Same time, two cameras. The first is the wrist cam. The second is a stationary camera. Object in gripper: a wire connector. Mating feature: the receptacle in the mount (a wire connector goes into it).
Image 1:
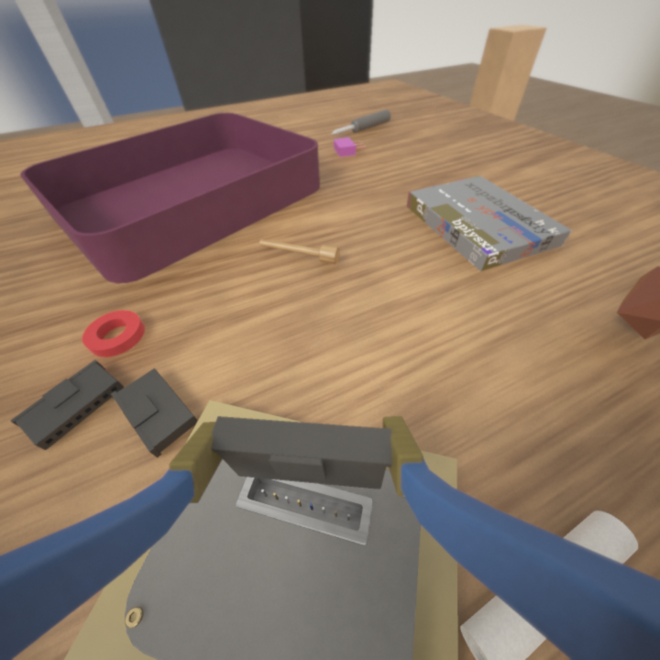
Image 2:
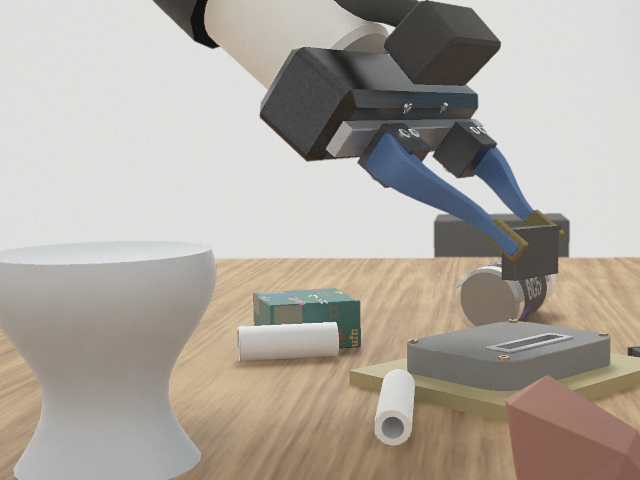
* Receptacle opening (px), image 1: (304, 501)
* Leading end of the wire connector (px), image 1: (309, 469)
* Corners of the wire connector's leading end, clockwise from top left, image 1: (244, 450), (381, 461), (381, 489), (237, 476)
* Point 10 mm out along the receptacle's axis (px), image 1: (301, 493)
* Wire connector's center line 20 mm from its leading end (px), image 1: (299, 439)
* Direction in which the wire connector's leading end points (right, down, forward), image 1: [0.05, 0.65, 0.75]
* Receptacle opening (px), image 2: (530, 341)
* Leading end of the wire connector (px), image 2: (530, 276)
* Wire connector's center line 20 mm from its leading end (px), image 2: (531, 227)
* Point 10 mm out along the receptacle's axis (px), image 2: (530, 317)
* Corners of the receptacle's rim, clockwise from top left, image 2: (495, 346), (550, 334), (564, 336), (509, 349)
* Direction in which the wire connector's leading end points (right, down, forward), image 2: [0.00, 1.00, 0.07]
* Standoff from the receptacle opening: 28 mm
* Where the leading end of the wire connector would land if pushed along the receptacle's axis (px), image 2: (530, 343)
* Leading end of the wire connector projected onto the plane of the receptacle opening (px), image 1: (316, 495)

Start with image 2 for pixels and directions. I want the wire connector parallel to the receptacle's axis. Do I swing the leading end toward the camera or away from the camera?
Away

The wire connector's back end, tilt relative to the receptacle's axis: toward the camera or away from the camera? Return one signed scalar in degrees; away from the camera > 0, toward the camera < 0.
2

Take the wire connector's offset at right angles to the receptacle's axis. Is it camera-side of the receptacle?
Yes.

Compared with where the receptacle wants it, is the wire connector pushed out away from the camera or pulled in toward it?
Pulled in

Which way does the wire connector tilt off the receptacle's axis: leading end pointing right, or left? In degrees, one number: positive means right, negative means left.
-1

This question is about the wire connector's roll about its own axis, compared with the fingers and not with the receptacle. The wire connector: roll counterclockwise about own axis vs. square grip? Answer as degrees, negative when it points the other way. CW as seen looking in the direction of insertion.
-7

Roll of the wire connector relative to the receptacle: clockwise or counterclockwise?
Counterclockwise
